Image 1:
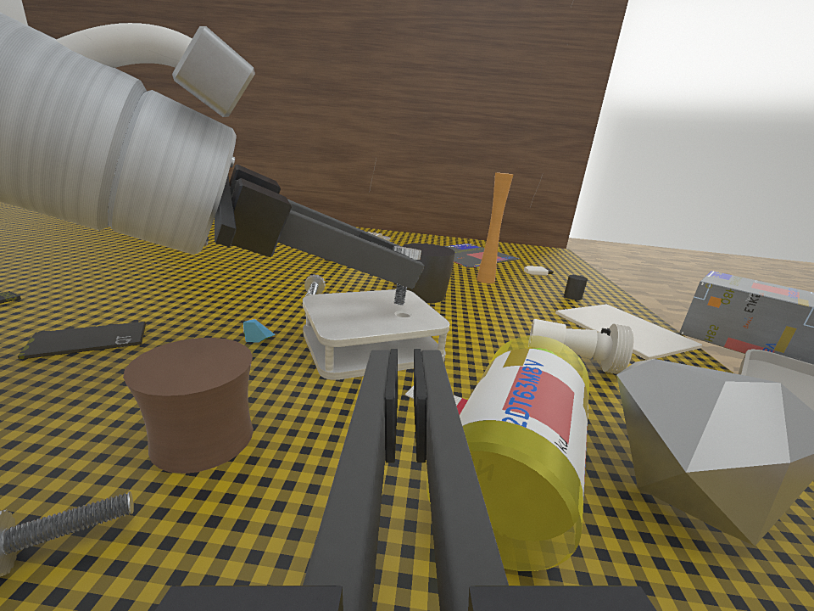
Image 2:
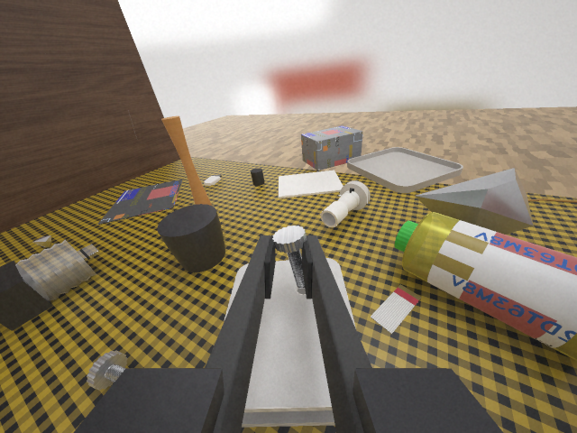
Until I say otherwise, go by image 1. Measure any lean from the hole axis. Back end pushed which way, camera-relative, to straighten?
Toward the camera.
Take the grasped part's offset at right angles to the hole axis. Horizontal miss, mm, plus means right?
-4 mm
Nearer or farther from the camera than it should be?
nearer
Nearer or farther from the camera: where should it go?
farther
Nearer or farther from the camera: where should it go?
farther
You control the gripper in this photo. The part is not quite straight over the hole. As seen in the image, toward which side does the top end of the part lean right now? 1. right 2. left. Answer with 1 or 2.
1
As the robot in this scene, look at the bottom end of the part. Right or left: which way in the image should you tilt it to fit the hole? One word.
right
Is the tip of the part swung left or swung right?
It's swung left.
